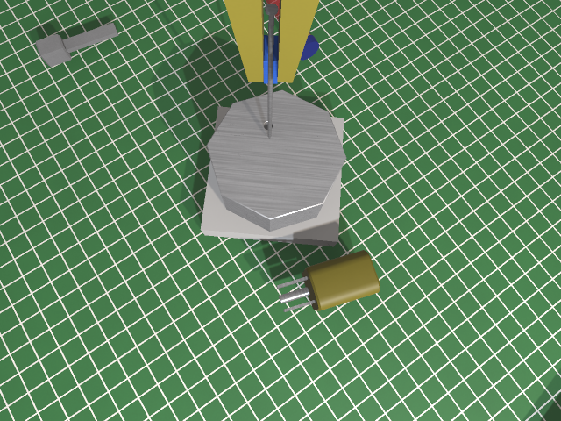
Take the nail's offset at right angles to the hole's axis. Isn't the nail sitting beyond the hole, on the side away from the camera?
No
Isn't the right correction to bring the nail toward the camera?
No
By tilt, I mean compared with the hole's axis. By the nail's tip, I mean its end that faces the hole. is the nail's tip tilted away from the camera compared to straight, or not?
no
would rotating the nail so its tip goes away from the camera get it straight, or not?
yes
